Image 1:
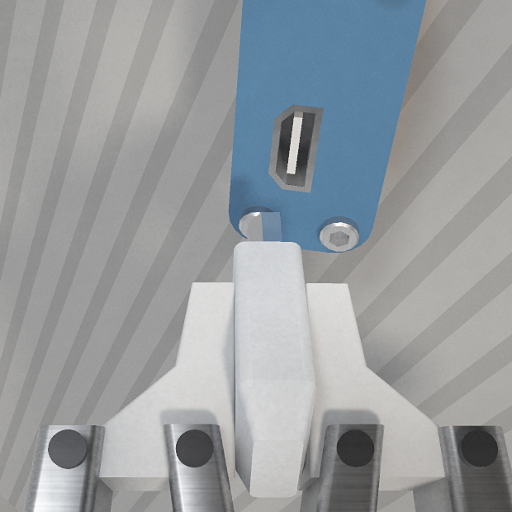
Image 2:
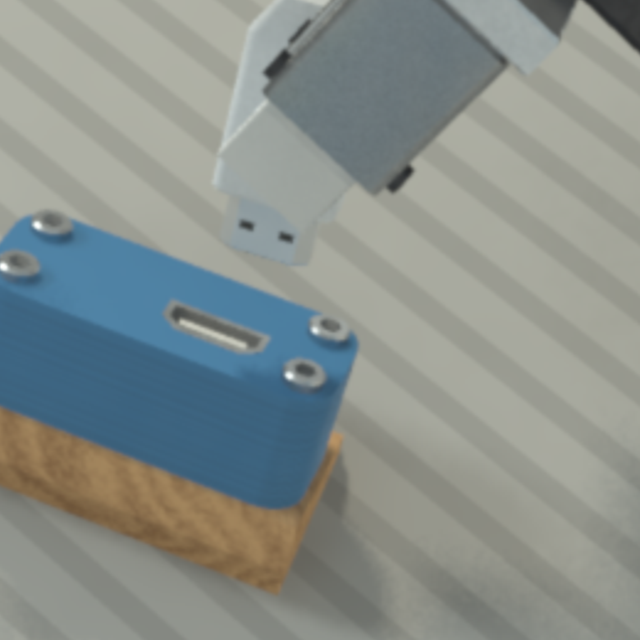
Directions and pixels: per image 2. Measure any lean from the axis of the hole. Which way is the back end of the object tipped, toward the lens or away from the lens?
Away from the lens
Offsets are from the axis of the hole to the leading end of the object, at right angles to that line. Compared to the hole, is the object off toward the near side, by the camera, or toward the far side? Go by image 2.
Toward the near side, 3.7 mm.
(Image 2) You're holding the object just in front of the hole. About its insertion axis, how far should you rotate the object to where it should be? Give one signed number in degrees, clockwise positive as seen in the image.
+1.7°
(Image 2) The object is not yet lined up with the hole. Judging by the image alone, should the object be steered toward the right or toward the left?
Toward the left
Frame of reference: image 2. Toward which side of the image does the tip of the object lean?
Right
